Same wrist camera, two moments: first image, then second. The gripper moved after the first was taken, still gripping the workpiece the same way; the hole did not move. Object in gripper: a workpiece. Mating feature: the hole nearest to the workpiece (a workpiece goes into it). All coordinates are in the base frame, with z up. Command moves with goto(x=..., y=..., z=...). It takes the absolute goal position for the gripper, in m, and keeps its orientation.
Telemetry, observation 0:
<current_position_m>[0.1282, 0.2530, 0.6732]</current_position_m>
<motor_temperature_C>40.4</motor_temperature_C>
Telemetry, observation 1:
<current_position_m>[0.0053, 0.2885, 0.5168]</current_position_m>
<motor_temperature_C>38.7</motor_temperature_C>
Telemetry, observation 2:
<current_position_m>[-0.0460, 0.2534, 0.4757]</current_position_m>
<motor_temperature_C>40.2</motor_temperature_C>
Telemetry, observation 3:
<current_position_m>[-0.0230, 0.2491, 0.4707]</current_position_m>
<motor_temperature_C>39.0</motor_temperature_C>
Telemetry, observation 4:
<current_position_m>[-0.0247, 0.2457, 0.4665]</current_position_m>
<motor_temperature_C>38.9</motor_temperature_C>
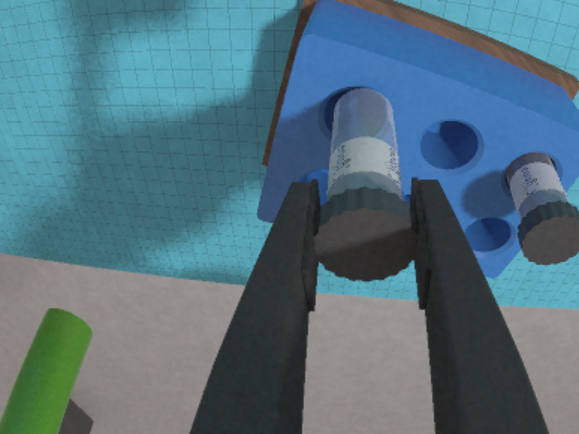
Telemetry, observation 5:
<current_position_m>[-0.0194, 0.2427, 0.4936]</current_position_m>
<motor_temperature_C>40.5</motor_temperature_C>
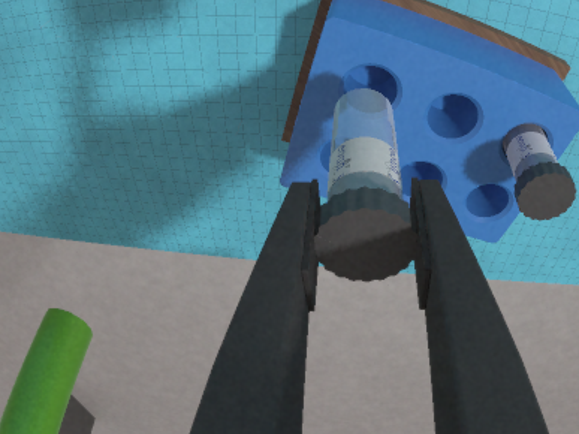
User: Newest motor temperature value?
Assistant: 40.5 C
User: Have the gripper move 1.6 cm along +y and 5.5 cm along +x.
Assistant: goto(x=0.0356, y=0.2587, z=0.4936)
